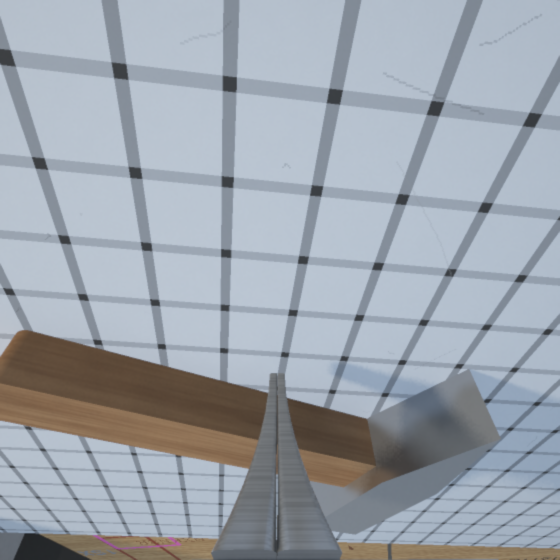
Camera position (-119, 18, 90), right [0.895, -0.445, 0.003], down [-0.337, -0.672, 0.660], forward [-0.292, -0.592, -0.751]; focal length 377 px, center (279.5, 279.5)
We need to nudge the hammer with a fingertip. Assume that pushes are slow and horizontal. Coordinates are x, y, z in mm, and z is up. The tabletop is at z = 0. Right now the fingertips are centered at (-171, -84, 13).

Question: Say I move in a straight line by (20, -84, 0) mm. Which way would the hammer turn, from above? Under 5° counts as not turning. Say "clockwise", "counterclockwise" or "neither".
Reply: clockwise
